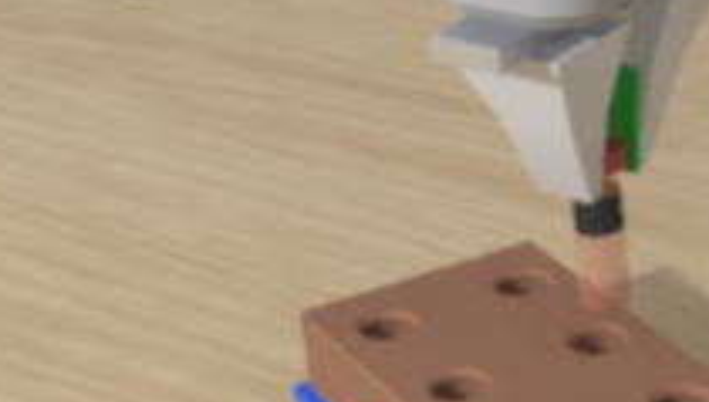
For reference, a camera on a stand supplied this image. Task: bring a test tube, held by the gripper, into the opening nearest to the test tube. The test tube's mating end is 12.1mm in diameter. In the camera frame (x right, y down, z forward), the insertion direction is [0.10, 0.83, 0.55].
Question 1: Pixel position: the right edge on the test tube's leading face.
(628, 299)

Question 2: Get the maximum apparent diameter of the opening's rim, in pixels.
54 px

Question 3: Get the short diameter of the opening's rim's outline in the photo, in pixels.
25 px

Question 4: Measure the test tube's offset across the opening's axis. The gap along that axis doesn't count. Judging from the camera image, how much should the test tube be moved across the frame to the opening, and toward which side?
2.6 mm toward the left

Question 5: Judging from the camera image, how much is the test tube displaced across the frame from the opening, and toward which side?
2.6 mm toward the right

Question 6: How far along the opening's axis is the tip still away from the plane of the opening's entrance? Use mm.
7.8 mm

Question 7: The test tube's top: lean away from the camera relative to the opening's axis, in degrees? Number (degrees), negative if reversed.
1

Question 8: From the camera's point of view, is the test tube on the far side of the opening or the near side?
The far side

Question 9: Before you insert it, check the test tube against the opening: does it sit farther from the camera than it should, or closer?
Farther

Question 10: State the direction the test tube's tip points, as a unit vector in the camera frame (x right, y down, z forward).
[0.13, 0.84, 0.52]

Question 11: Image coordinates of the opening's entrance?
(598, 338)

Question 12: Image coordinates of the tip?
(606, 301)

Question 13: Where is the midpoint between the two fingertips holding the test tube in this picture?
(593, 179)
